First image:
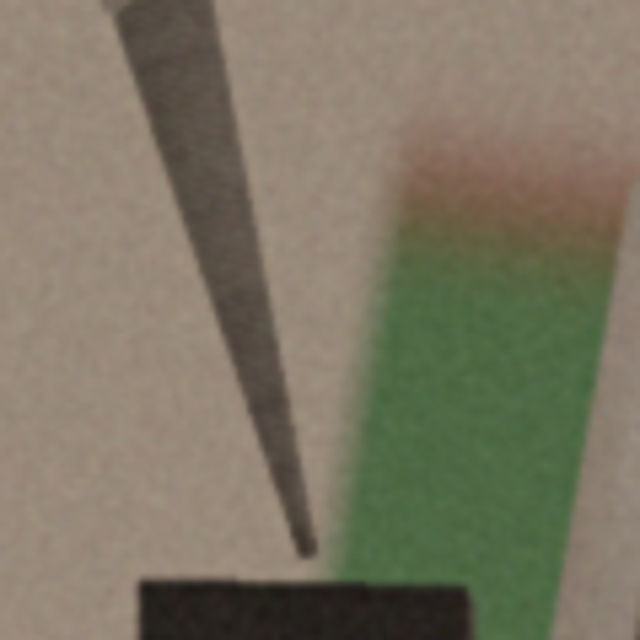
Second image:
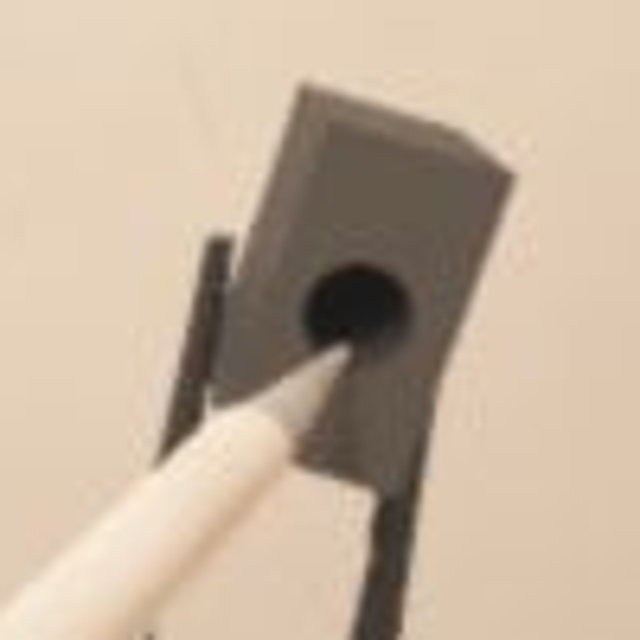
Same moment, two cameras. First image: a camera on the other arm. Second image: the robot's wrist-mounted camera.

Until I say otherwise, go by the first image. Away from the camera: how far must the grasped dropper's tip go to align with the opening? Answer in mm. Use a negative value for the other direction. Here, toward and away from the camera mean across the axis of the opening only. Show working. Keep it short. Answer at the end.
The first image: tip at (309, 558), opening at (322, 592)
The second image: tip at (342, 352), opening at (357, 317)
Let g be the gap along the axis, d the offset away from the first image's camera, and s the offset to the right in the first image
s ≈ -1.0 mm
In the first image it looks 2.4 mm out along the axis: 1.0 g - 0.04 d = 2.4
In the second image it looks 2.7 mm out along the axis: 0.22 g - 0.78 d + 0.59 s = 2.7
Solving: g = 2.3 mm, d = -3.6 mm
So: 3.6

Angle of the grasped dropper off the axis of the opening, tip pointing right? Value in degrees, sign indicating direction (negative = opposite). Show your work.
Tip at (309, 558)
30 mm back along its center line: (196, 136)
If it were straight, that would be at (321, 128)
The difference has a component of 123.4 px left
At about 14.41 px/mm, that's 123.4 / 14.41 = 8.6 mm
Its tail end leans asin(8.6 / 30) = 17° that way, so its tip points right
So: 17

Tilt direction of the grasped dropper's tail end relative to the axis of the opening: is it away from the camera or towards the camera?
towards
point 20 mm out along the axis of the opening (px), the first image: (330, 315)
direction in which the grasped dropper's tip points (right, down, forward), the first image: [0.26, 0.96, 0.09]
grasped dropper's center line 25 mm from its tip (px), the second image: (286, 410)
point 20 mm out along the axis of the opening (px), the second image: (377, 358)
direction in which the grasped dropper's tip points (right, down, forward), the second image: [0.40, -0.23, 0.89]
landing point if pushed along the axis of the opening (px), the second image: (340, 347)
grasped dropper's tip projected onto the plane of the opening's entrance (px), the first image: (308, 589)

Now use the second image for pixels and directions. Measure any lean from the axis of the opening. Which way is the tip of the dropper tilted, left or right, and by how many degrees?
Right, 17 degrees

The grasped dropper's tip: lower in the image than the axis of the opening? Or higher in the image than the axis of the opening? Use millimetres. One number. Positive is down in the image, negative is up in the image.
3.4

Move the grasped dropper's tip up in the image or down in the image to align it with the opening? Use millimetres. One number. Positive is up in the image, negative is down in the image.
3.4
